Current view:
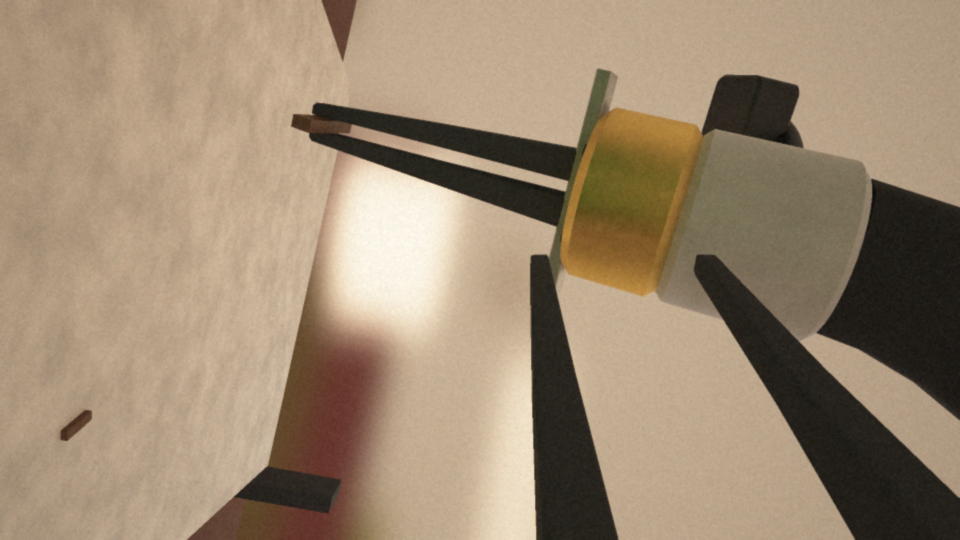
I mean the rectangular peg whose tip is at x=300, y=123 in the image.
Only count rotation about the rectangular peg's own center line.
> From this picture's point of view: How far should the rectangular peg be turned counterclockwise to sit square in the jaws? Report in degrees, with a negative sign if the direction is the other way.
4.8

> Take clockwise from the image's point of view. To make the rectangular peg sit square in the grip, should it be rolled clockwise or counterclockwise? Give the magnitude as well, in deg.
Counterclockwise, 4.8°

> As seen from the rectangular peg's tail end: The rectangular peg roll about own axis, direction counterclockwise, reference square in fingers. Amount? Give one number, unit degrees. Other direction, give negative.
4.8
